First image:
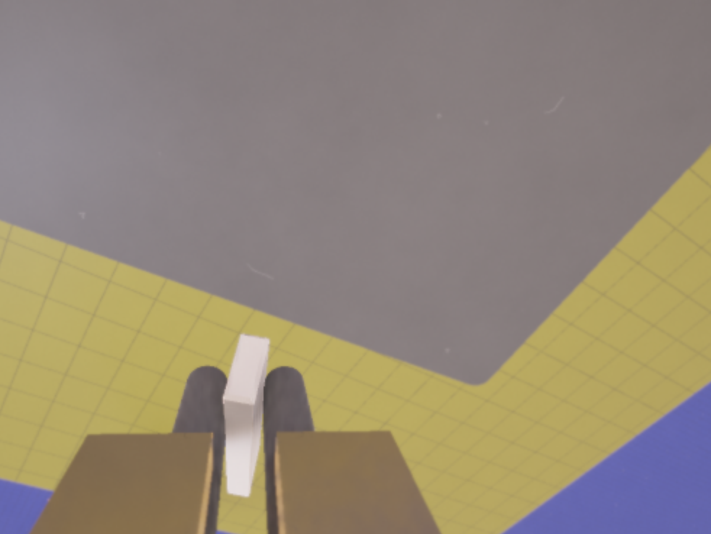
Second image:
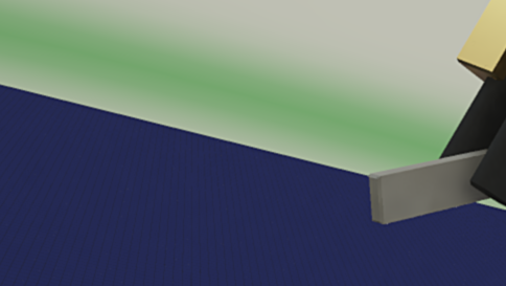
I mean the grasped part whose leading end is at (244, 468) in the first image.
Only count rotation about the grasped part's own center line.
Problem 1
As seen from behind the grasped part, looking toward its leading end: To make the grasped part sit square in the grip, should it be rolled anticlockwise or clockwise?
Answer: Anticlockwise
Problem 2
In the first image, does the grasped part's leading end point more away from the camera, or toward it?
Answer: Away
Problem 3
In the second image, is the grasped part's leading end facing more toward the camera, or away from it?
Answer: Toward
